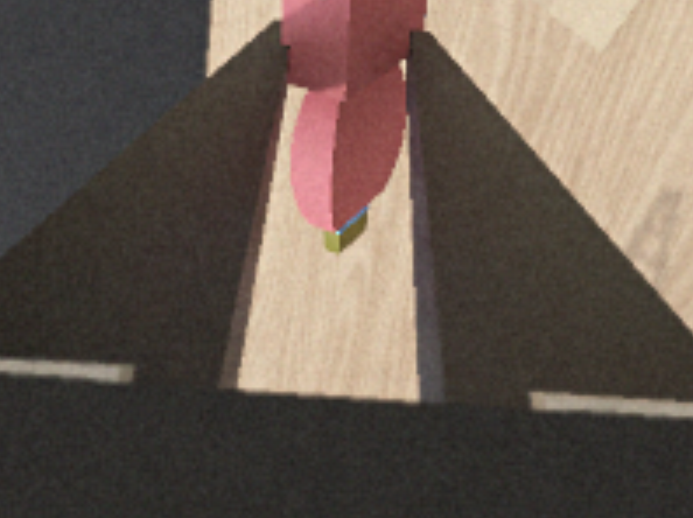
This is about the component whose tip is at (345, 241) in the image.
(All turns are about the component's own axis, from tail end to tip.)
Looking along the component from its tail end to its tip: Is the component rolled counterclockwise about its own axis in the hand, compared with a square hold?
No

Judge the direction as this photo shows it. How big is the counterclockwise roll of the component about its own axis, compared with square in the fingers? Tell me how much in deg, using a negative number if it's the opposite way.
-30

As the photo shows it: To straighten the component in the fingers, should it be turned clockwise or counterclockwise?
Counterclockwise
